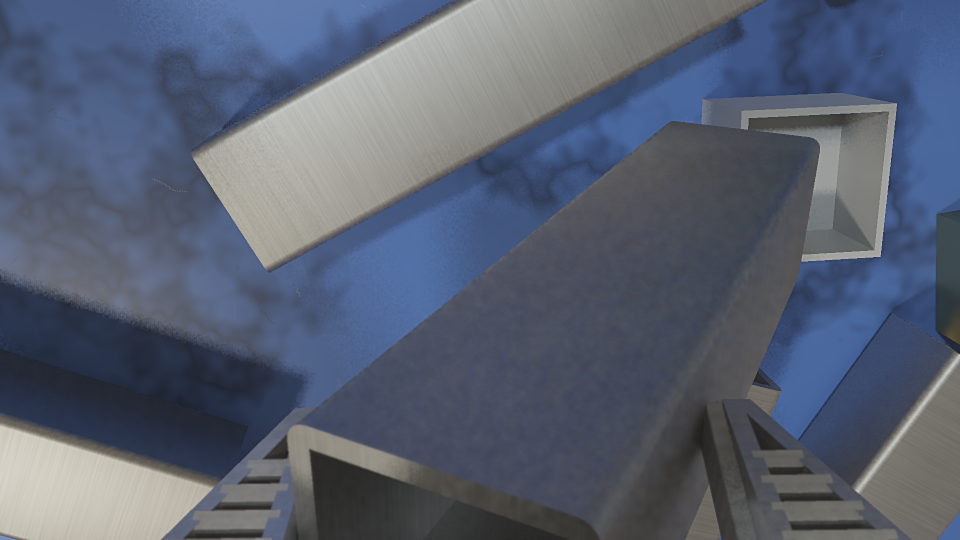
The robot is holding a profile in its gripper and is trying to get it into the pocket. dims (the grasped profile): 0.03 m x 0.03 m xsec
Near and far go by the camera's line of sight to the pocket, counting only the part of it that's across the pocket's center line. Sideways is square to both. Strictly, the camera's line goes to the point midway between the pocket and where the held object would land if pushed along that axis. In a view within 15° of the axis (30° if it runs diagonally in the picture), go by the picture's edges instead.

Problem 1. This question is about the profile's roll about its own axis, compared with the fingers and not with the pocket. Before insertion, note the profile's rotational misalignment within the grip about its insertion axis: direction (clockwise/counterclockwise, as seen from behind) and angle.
Clockwise, 2.7°
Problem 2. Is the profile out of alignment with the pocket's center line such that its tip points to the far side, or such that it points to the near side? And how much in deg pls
Far side, 27.6 degrees
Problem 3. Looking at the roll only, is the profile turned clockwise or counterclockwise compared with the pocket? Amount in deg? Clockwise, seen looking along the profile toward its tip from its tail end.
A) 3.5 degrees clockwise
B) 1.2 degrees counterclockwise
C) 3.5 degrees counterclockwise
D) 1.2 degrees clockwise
A
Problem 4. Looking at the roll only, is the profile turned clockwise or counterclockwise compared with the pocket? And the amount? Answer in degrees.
Clockwise, 3.5 degrees
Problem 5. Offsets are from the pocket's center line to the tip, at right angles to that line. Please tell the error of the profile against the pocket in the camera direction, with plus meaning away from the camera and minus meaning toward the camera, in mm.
-24 mm
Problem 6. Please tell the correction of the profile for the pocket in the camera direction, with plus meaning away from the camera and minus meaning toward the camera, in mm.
+24 mm
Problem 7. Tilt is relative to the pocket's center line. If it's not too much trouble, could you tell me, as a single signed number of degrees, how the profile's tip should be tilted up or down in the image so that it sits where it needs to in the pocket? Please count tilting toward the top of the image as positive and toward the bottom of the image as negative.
-19.8°
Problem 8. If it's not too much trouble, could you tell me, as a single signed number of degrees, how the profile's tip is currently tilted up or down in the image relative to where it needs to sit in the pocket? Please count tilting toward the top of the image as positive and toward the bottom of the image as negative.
+19.8°
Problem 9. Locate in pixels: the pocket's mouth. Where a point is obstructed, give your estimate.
[813, 186]
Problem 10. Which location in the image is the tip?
[730, 202]
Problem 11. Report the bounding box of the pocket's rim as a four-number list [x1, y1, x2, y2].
[740, 111, 889, 258]
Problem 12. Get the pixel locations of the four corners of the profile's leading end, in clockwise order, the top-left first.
[664, 119], [822, 138], [797, 284], [651, 256]
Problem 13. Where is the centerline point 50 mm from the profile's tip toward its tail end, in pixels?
[657, 301]
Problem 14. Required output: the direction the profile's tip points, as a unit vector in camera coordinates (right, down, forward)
[0.46, -0.37, 0.81]
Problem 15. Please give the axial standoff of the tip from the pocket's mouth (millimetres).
18 mm
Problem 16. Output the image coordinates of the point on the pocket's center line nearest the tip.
[855, 204]
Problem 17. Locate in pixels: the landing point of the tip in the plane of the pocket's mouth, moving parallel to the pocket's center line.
[700, 184]
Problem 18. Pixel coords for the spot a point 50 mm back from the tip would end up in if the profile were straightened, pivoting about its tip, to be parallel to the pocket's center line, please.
[858, 276]
